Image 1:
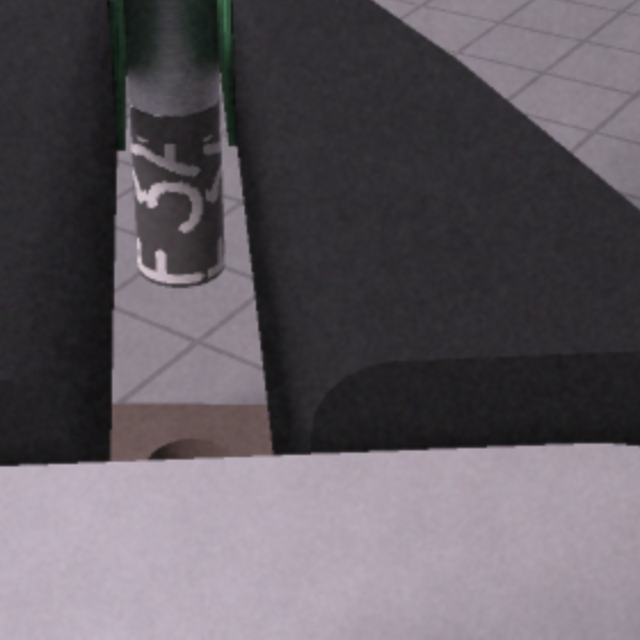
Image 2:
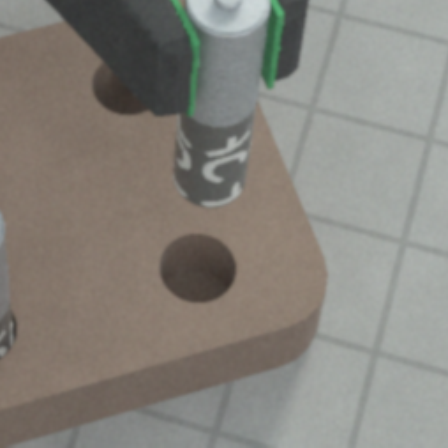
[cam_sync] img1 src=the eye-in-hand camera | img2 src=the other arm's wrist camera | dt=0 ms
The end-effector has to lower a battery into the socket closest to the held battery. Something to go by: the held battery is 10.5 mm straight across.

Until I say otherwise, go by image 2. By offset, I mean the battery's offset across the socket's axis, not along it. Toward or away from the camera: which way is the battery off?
Toward the camera
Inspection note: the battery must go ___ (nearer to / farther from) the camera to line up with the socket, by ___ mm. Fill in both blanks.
Farther from, 0.6 mm
